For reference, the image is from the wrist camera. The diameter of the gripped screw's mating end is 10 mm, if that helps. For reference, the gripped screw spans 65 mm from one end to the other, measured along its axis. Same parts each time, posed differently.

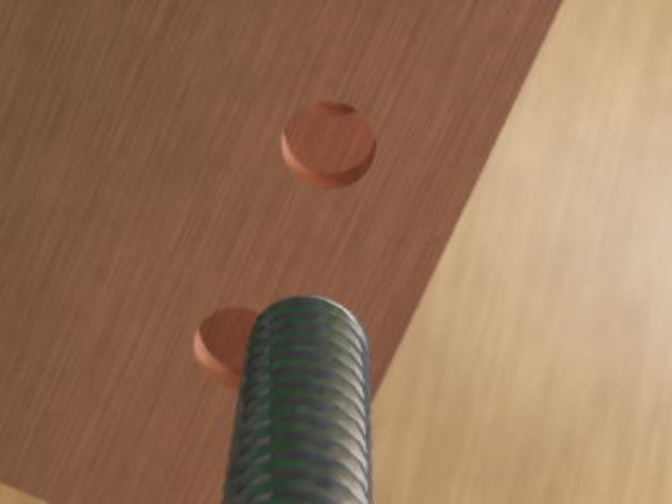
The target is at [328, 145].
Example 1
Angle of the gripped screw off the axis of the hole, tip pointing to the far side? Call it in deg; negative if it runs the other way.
0

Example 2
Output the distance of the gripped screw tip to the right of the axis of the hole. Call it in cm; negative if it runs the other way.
-0.1

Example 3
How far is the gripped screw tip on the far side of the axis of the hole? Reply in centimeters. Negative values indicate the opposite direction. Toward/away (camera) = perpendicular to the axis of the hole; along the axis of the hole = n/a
0.2

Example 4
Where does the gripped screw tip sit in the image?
[307, 346]

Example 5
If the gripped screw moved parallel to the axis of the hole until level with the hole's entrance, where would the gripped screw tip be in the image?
[321, 162]

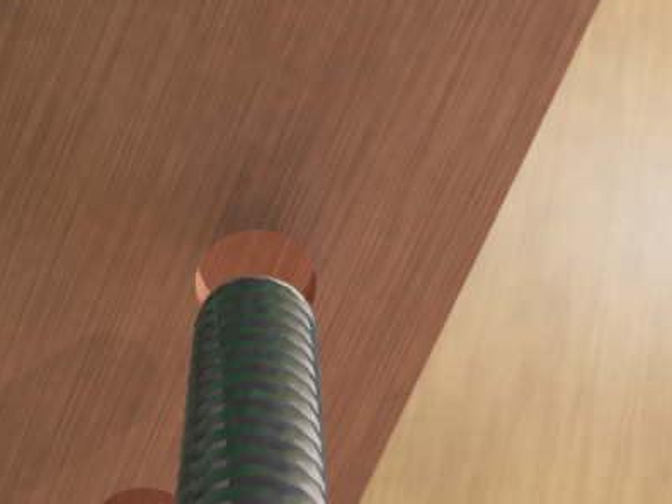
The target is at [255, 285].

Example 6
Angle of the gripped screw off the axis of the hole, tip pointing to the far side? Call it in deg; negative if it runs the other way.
0

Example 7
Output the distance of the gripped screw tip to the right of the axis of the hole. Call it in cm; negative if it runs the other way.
0.0

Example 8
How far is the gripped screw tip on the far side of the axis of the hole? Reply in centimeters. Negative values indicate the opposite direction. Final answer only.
0.0

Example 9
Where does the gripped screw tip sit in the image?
[255, 326]

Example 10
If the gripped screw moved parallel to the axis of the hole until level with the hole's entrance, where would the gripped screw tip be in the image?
[255, 285]

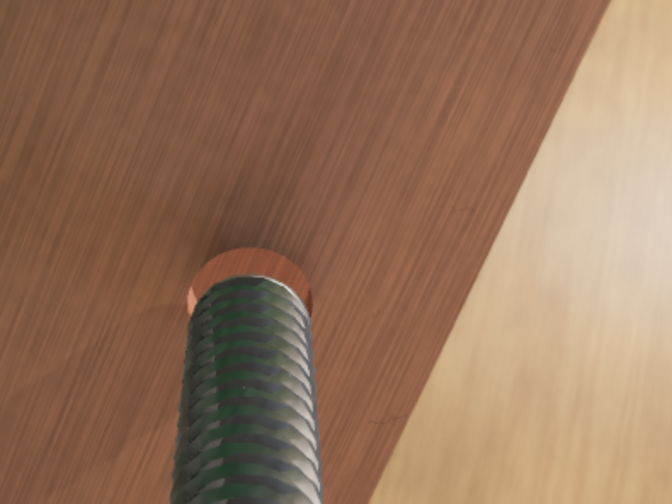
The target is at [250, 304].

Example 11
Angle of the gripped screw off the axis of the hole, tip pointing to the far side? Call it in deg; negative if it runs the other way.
0

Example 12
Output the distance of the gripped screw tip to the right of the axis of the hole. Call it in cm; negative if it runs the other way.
0.0

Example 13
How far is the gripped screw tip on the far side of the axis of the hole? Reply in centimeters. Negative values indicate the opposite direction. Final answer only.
0.0

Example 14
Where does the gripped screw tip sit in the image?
[249, 325]

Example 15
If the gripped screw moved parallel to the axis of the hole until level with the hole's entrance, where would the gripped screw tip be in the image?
[250, 304]

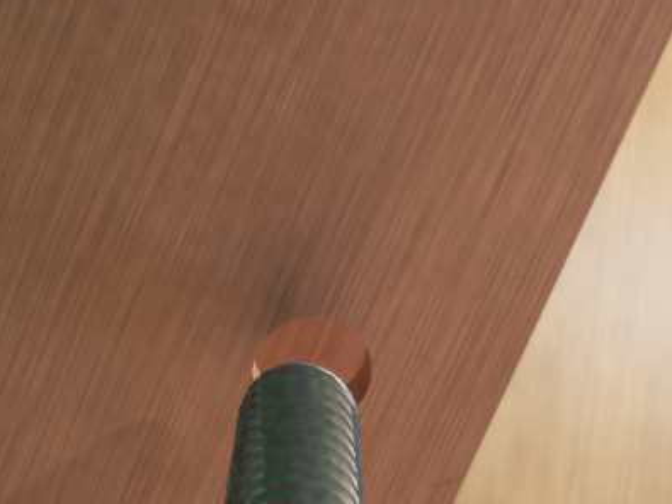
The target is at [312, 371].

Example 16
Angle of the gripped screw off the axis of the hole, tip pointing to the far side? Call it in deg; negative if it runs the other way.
6

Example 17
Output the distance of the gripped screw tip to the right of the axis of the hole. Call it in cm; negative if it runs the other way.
-0.2

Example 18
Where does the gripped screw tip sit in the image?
[298, 416]

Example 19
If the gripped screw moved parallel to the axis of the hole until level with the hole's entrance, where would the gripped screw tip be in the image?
[294, 372]

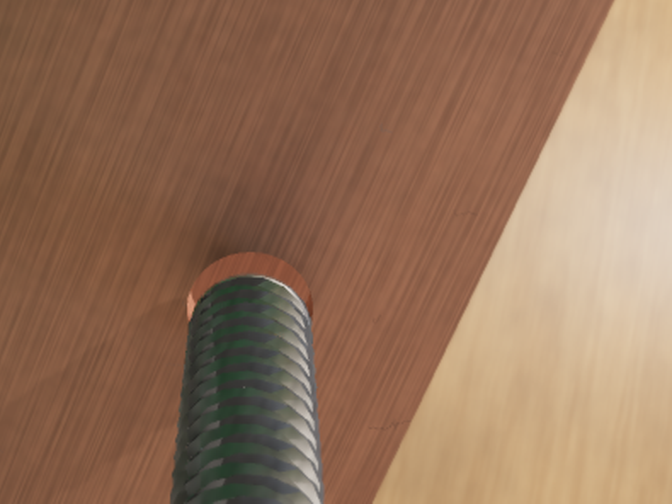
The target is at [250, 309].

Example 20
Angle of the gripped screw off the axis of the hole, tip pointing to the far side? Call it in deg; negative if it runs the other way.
0

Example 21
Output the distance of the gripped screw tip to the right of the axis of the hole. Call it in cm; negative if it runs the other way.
0.0

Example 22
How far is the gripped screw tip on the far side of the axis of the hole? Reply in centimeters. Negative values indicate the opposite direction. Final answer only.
0.0

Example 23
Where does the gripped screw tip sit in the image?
[249, 325]

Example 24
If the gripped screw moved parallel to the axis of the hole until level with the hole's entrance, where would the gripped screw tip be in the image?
[250, 309]

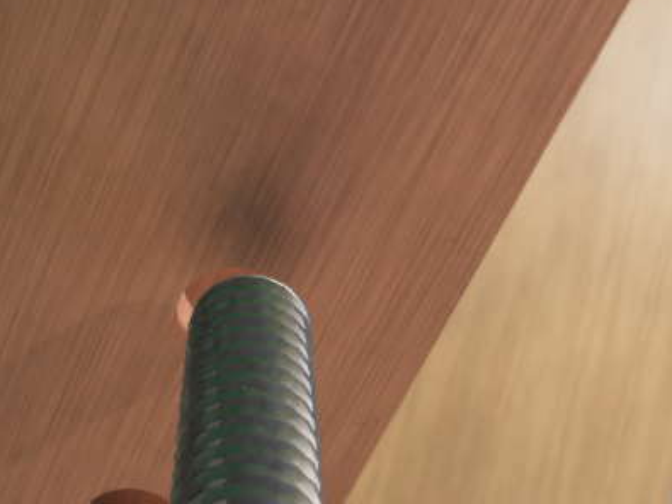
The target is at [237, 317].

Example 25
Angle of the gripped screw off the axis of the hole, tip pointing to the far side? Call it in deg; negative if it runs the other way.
8

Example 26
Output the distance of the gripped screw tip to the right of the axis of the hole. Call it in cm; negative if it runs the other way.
0.1

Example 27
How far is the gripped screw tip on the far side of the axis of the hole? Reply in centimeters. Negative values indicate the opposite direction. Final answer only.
-0.4

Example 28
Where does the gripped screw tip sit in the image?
[249, 325]

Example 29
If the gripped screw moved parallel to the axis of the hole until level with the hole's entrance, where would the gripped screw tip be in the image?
[253, 282]

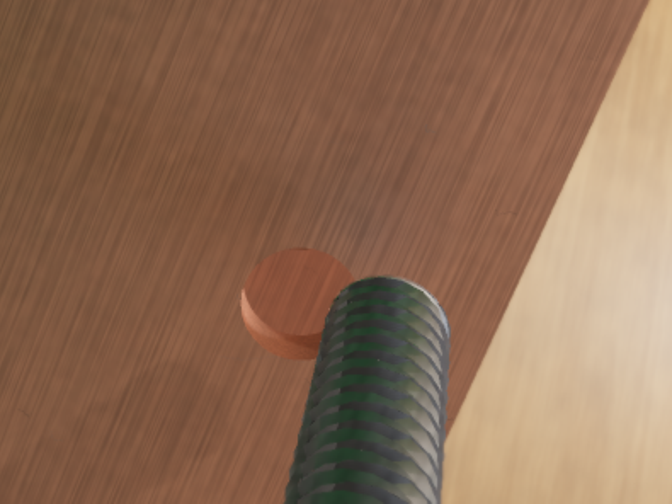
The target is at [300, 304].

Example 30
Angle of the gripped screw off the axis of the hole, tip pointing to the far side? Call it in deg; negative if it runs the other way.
-5

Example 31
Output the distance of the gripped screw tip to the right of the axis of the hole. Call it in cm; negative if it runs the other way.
0.7

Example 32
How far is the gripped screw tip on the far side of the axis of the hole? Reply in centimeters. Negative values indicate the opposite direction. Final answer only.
-0.2

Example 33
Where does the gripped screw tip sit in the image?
[388, 326]

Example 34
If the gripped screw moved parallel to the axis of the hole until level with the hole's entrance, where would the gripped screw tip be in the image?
[381, 280]

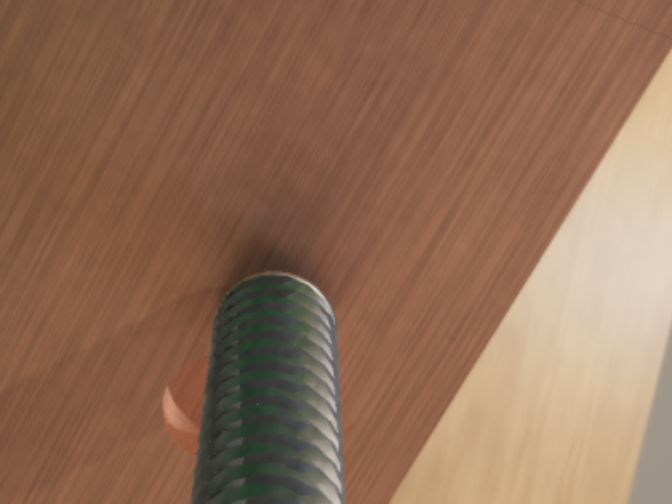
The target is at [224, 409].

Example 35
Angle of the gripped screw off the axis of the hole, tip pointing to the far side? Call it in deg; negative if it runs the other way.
0

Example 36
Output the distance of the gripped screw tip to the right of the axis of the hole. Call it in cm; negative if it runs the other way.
0.4

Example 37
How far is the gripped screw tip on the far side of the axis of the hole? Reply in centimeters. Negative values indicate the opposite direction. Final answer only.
-0.9

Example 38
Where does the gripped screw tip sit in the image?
[275, 323]

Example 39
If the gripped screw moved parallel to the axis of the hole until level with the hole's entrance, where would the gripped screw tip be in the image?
[275, 310]
